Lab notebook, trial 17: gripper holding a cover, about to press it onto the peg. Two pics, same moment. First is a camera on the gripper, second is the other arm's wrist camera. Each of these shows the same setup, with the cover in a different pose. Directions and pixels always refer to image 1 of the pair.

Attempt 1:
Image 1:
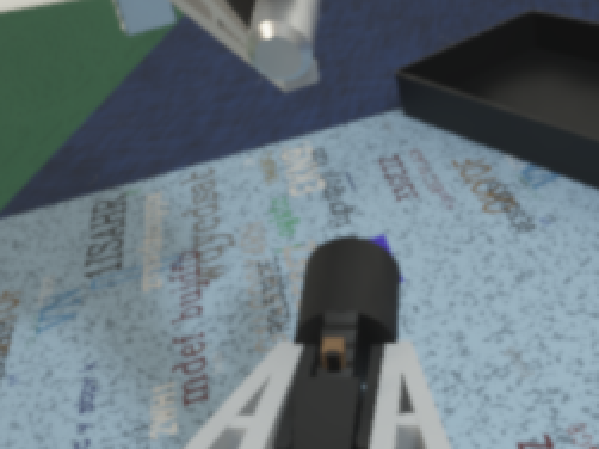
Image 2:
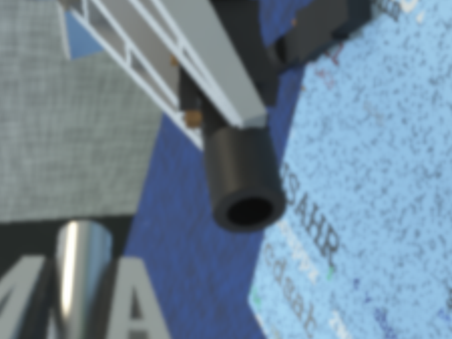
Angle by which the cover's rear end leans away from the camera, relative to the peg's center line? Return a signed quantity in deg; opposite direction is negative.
-5
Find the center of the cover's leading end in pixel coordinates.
[353, 272]
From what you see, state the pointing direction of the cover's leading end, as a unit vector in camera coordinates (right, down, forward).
[-0.02, -0.73, 0.68]

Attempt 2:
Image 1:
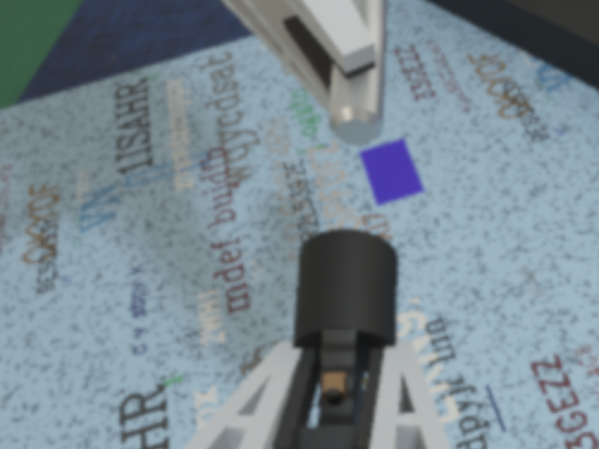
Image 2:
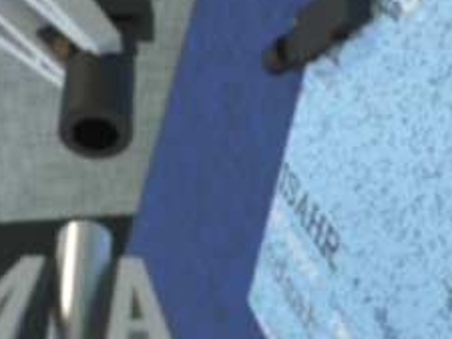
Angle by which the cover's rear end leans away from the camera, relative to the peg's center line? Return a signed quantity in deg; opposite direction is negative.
0
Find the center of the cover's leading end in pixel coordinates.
[349, 255]
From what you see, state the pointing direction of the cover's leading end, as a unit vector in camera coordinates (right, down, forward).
[-0.02, -0.90, 0.44]

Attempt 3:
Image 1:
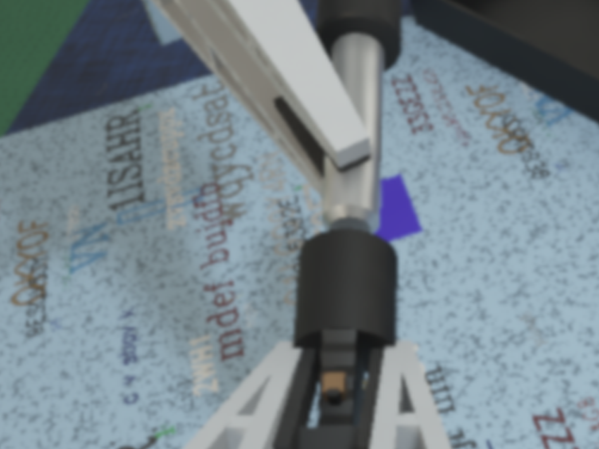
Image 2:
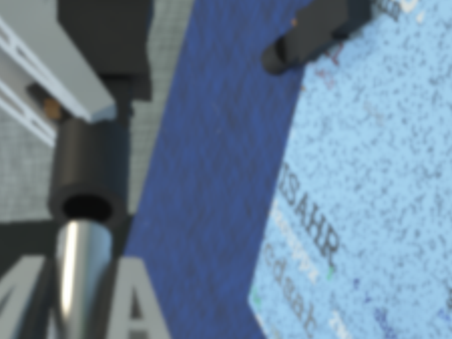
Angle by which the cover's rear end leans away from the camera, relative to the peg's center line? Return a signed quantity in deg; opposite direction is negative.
0
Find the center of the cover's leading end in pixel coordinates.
[349, 255]
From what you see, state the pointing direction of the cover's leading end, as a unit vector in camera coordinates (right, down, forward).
[-0.02, -0.90, 0.44]
